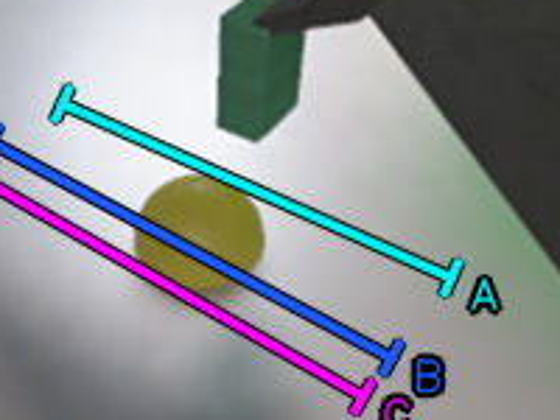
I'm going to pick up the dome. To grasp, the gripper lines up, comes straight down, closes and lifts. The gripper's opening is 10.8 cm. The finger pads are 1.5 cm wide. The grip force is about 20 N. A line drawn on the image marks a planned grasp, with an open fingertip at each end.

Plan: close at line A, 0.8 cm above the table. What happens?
It slips out of the fingers as they lift.
